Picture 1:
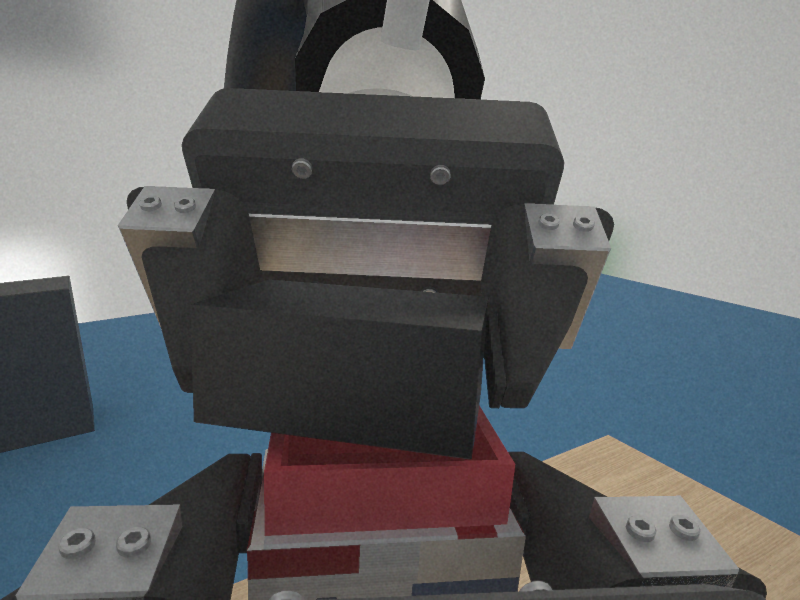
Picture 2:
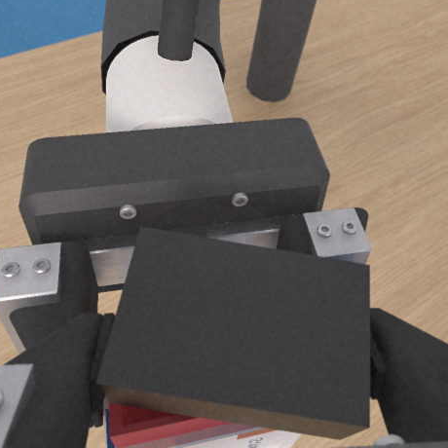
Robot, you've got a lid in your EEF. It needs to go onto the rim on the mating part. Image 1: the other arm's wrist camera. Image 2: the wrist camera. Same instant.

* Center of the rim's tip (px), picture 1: [385, 429]
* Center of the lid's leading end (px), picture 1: [351, 407]
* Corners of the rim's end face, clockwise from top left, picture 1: [276, 400], [475, 398], [515, 464], [263, 471]
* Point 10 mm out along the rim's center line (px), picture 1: [387, 387]
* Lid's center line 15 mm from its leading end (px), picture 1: [353, 339]
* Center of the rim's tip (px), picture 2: [205, 353]
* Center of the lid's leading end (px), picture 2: [236, 346]
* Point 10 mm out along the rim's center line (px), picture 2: [206, 339]
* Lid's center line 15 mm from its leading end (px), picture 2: [242, 329]
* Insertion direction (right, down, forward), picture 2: [-0.09, 0.62, 0.77]
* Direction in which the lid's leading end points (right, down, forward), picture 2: [-0.11, 0.56, 0.82]
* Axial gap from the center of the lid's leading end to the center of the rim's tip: 4.8 mm
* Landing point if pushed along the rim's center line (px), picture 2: [234, 353]
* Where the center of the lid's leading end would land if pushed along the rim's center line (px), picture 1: [350, 427]
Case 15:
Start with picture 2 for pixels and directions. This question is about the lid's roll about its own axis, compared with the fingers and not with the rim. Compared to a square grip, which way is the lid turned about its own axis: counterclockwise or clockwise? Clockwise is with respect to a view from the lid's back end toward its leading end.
Clockwise
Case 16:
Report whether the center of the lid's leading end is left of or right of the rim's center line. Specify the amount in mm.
7.4 mm right
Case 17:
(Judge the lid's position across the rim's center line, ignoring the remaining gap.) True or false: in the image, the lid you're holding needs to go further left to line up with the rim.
True
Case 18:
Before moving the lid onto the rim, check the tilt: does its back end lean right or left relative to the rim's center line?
Right
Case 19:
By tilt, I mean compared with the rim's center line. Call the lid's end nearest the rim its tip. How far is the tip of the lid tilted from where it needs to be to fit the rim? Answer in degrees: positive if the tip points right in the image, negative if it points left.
-1.6°
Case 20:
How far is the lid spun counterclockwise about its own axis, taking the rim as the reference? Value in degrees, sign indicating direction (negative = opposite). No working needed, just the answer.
-19.5
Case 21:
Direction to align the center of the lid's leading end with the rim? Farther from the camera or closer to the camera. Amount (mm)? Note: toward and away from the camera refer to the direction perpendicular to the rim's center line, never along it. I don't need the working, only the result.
1.1 mm closer
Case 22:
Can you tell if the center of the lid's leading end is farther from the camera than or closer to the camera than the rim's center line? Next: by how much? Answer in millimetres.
1.1 mm farther
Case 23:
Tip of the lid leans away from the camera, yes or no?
Yes
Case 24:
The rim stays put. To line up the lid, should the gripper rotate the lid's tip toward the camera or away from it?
Rotate the tip 4.7° toward the camera.
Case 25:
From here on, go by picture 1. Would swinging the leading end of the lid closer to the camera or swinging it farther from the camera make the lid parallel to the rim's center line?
Farther
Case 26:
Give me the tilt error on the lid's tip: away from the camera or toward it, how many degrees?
Toward the camera, 4.9°
